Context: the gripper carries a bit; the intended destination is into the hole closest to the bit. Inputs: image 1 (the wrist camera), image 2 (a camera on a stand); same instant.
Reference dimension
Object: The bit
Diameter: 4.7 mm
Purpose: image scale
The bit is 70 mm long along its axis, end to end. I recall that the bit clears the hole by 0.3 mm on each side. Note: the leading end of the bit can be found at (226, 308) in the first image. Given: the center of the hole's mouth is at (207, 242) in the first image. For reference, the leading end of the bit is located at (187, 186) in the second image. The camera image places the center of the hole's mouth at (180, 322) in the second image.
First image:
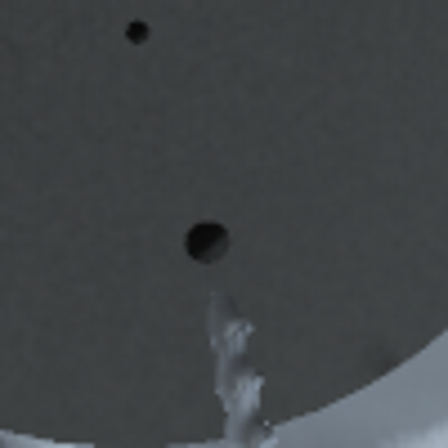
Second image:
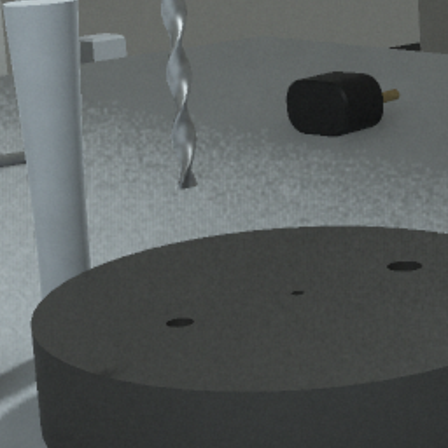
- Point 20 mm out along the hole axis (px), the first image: (220, 315)
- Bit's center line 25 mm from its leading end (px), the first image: (248, 423)
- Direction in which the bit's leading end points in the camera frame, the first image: [0.03, -0.48, 0.88]
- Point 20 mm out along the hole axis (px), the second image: (171, 219)
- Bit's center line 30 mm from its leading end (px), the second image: (175, 26)
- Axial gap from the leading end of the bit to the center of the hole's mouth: 25.8 mm
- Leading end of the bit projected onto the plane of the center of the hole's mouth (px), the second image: (197, 320)
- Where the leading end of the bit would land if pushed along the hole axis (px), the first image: (208, 214)
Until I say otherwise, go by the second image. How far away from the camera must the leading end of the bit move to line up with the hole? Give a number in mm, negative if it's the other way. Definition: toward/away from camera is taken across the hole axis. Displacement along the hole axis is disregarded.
-0.4
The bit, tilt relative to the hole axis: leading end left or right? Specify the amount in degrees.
0°
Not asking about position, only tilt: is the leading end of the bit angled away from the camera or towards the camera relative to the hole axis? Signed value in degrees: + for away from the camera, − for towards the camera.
0
